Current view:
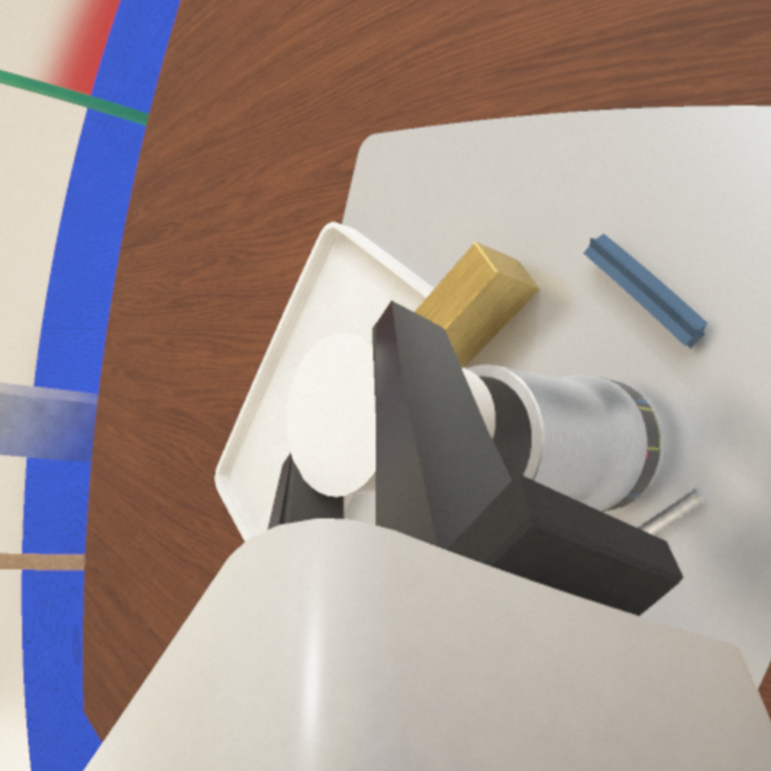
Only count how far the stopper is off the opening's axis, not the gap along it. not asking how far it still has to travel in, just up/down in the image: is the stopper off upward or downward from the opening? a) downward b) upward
b
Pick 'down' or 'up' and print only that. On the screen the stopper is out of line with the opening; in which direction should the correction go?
down
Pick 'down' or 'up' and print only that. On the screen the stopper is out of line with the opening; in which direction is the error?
up
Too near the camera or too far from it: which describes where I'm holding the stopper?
Too far from it.
